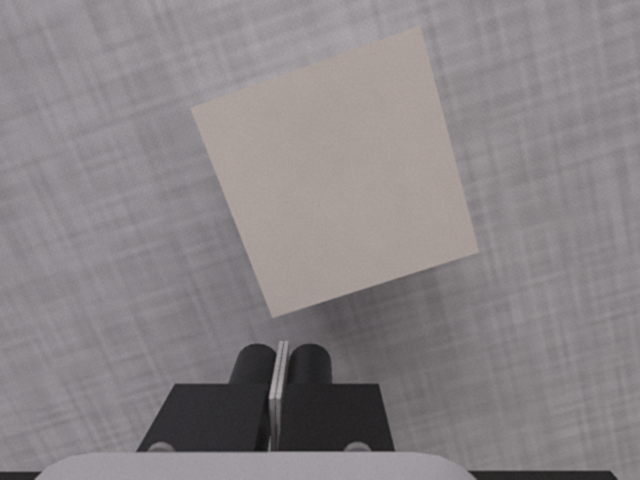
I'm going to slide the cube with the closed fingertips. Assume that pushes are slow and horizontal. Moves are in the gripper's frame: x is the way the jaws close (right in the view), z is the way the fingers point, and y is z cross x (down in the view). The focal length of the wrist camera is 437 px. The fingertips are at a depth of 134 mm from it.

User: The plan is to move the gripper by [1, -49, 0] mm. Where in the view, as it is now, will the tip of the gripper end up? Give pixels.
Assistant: [287, 208]

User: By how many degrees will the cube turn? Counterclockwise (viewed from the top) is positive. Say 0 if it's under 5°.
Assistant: -19
